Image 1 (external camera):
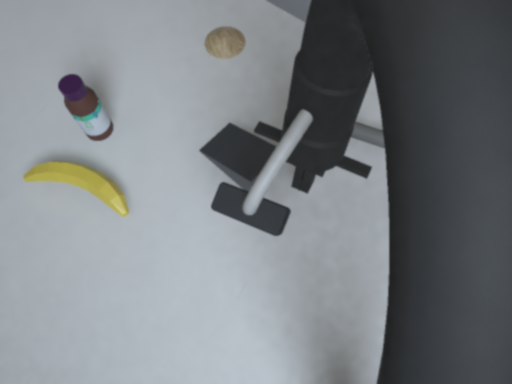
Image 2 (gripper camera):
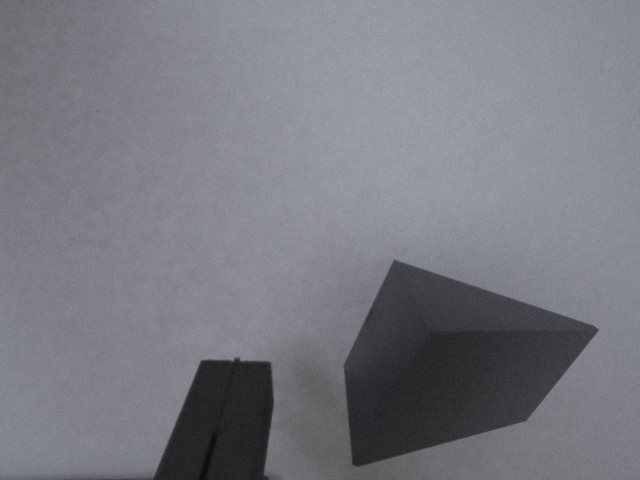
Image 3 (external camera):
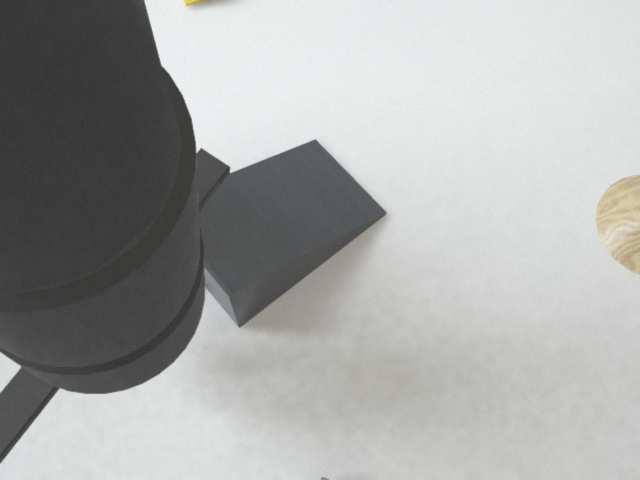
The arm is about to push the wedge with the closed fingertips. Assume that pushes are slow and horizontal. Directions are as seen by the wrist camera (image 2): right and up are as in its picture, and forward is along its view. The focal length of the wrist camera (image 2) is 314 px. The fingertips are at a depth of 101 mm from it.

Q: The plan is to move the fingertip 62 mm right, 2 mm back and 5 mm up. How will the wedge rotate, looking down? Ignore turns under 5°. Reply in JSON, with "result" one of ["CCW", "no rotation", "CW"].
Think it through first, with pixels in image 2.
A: The push goes from (240, 378) to (434, 366).
In image 2, it goes mostly right.
The center of mass is at (450, 362). Projected to the push's height, it's at (475, 410).
The push's line passes above the center of mass.
Pushing right, above the center of mass, turns it clockwise.
Answer: {"result": "CW"}

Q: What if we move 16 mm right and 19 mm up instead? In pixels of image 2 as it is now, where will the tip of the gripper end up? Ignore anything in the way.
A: (290, 319)

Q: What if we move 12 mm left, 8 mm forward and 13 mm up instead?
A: (212, 331)
